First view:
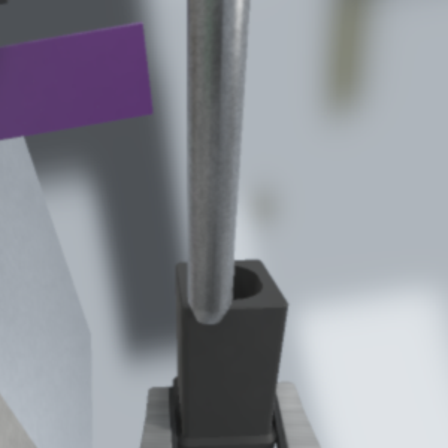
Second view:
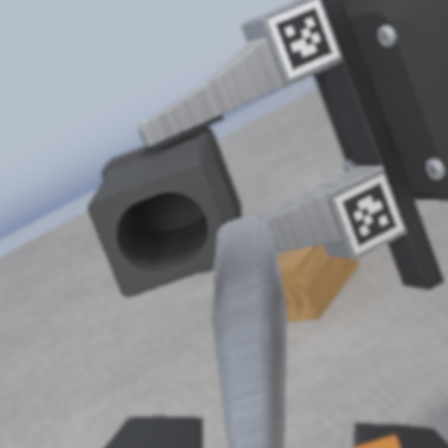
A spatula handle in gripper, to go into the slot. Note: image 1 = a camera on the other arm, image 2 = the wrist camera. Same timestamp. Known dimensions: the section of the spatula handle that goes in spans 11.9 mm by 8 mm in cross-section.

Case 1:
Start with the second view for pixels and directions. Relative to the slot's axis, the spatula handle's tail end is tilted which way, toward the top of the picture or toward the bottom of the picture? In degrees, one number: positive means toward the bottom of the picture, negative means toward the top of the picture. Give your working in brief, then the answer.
Leading end at (244, 232)
50 mm back along its center line: (248, 308)
If it were straight, that would be at (248, 308)
The difference has a component of 0.0 px toward the top of the picture
At about 6.07 px/mm, that's 0.0 / 6.07 = 0.0 mm
Its tail end leans asin(0.0 / 50) = 0° that way
Final answer: 0
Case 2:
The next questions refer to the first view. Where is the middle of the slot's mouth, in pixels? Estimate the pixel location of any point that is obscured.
(226, 280)
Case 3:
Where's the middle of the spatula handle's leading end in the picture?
(208, 315)
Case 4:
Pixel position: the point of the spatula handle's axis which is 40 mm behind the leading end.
(215, 72)
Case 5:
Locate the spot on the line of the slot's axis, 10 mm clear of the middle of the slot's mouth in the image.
(228, 238)
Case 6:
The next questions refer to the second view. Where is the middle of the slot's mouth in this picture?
(161, 231)
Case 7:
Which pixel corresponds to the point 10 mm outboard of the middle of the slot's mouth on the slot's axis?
(158, 243)
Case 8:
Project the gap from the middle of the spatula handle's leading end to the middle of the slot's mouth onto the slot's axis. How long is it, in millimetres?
0.1 mm
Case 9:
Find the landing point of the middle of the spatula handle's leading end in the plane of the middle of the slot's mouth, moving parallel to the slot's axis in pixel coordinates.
(244, 232)
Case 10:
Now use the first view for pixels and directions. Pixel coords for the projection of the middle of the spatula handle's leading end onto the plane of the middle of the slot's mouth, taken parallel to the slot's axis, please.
(208, 315)
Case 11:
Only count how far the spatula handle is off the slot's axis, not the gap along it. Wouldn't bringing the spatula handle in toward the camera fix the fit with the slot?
No
